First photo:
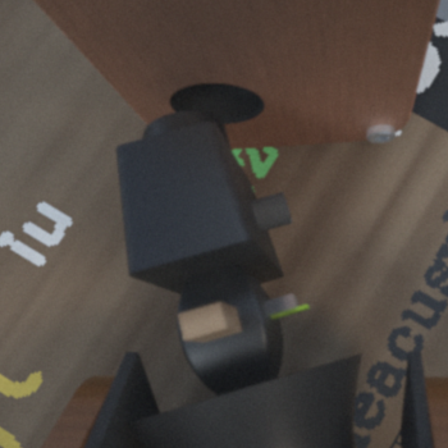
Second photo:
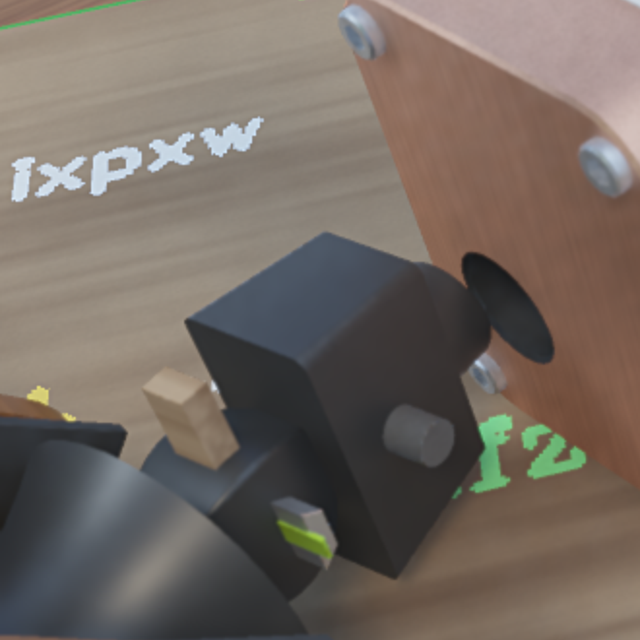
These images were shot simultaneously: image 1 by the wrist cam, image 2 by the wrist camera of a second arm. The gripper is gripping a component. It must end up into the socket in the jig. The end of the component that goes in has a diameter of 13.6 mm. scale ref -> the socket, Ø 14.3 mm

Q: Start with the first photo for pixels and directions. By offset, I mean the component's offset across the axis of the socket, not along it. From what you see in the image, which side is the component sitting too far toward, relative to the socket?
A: The left
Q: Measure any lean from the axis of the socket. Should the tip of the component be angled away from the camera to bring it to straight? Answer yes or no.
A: no
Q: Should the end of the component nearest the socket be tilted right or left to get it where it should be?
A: right
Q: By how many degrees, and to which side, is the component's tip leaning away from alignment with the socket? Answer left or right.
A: 12 degrees, left
